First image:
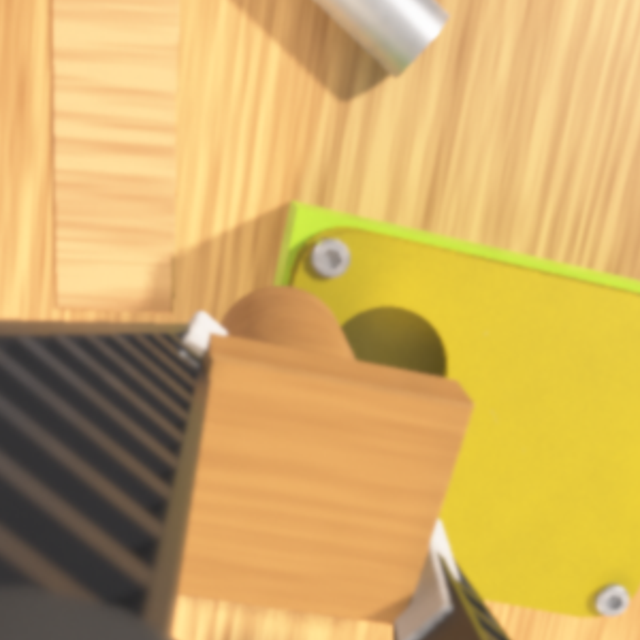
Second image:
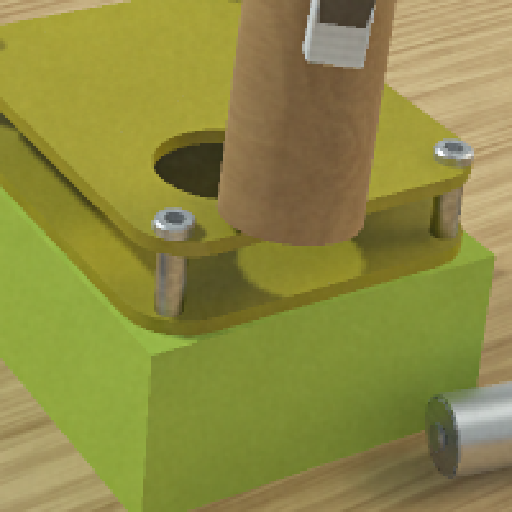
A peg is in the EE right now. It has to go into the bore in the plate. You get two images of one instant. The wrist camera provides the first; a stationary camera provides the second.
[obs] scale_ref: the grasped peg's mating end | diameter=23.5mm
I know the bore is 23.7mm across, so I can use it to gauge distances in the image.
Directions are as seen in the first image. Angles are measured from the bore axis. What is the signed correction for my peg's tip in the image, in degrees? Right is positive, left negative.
3°

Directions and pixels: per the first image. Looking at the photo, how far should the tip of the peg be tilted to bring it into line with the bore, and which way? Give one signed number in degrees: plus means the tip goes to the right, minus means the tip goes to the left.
3°

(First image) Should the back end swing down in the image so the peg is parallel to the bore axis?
No

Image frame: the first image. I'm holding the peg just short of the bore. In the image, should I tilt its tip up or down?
Down

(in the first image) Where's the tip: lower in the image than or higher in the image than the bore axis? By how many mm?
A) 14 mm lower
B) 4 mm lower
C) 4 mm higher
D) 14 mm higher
C

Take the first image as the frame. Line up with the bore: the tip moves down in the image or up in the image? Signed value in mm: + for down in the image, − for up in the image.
4
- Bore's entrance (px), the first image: [385, 369]
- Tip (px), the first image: [279, 348]
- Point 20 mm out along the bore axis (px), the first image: [402, 396]
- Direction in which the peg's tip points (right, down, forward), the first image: [-0.10, -0.38, 0.92]
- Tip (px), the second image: [290, 213]
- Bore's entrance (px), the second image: [223, 163]
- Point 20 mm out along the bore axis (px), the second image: [231, 55]
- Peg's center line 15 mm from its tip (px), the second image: [302, 125]
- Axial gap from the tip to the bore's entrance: 1 mm
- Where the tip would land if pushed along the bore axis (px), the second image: [289, 221]
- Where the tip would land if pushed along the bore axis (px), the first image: [278, 347]
